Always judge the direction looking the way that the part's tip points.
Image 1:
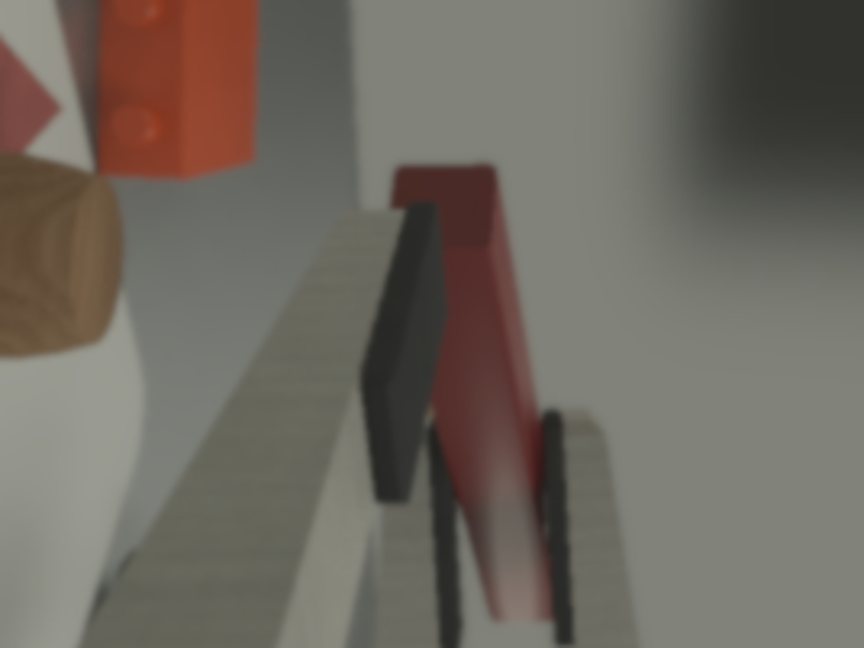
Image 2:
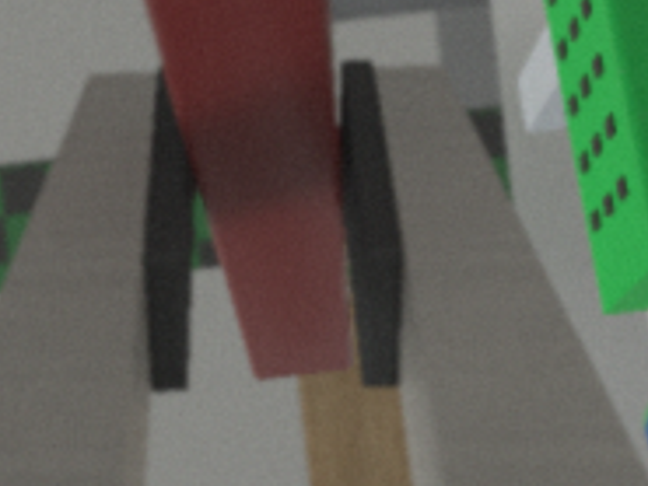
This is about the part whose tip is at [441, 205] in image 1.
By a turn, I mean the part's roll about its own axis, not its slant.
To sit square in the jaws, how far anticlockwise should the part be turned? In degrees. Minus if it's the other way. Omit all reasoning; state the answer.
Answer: -5

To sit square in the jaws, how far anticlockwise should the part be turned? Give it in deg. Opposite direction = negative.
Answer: -5
